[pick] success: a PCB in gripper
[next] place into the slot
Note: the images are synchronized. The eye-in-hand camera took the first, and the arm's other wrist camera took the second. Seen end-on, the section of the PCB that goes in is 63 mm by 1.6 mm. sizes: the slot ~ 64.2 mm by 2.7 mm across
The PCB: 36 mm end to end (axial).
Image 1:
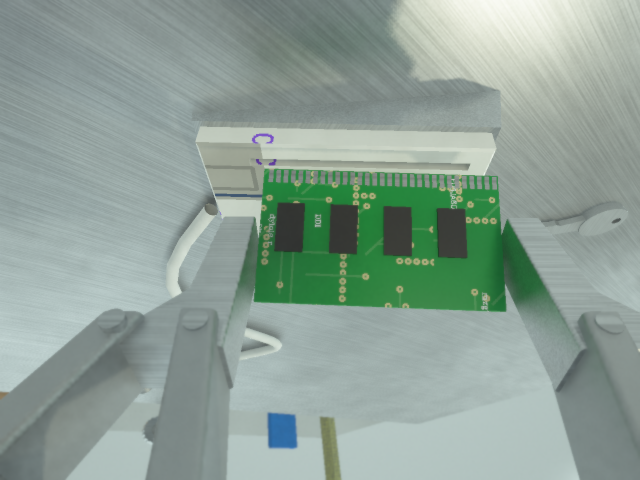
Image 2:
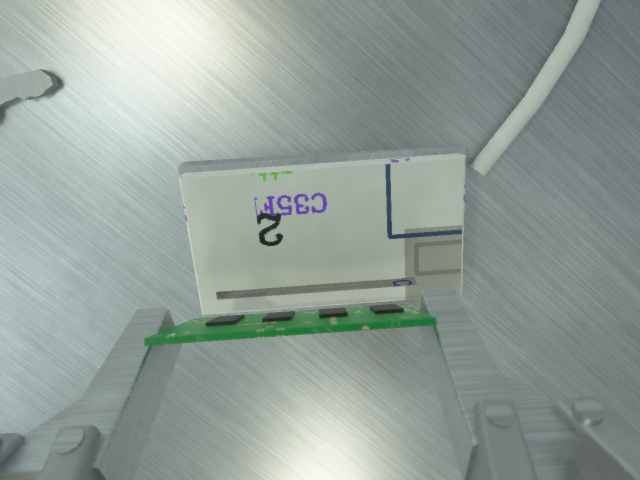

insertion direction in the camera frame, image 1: [0.03, -0.82, 0.57]
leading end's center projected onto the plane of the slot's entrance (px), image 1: [379, 153]
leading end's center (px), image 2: [300, 313]
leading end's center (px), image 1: [380, 172]

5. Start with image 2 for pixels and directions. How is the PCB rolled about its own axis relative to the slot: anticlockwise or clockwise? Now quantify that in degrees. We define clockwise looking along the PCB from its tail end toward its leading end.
0°

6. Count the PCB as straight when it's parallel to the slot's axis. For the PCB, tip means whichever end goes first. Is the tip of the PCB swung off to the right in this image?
Yes.

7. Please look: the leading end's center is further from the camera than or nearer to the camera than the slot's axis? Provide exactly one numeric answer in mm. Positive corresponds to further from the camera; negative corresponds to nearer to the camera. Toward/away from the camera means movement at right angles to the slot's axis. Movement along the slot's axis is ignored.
5.0

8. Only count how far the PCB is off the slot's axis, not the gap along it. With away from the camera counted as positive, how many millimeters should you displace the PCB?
-5.0 mm
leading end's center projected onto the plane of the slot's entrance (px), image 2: [301, 302]
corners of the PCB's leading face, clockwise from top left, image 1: [268, 168], [493, 175], [491, 177], [269, 170]
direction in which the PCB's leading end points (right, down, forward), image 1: [0.04, -0.97, 0.24]
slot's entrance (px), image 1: [358, 164]
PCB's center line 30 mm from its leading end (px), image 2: [293, 327]
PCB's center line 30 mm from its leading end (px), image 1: [379, 282]
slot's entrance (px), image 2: [317, 288]
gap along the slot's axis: 7.4 mm
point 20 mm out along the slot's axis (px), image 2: [317, 318]

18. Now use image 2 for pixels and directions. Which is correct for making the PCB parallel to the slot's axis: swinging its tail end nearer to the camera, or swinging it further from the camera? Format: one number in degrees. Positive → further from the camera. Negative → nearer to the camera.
21

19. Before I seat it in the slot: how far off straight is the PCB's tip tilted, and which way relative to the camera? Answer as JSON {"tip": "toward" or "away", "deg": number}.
{"tip": "away", "deg": 21}

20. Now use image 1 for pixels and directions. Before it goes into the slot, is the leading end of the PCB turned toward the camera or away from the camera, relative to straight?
toward

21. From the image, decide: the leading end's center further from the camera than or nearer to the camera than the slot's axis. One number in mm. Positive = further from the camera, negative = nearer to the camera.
-3.8

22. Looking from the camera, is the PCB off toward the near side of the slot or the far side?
Near side
